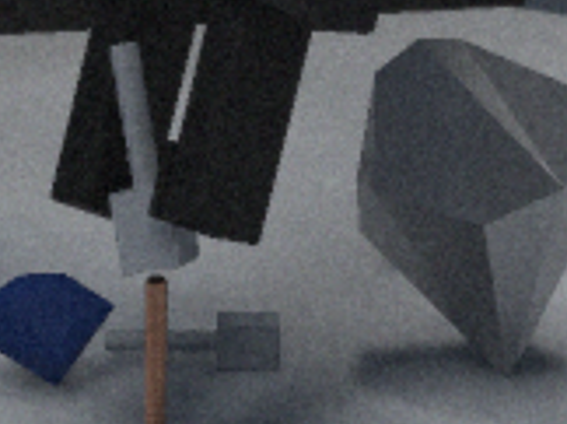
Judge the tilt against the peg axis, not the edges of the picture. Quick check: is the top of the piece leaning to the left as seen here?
Yes.

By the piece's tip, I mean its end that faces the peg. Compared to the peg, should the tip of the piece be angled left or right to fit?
Left.

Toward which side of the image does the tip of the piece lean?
Right

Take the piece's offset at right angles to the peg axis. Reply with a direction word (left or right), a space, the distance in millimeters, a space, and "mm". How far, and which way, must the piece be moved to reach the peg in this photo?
left 1 mm

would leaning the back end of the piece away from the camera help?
no
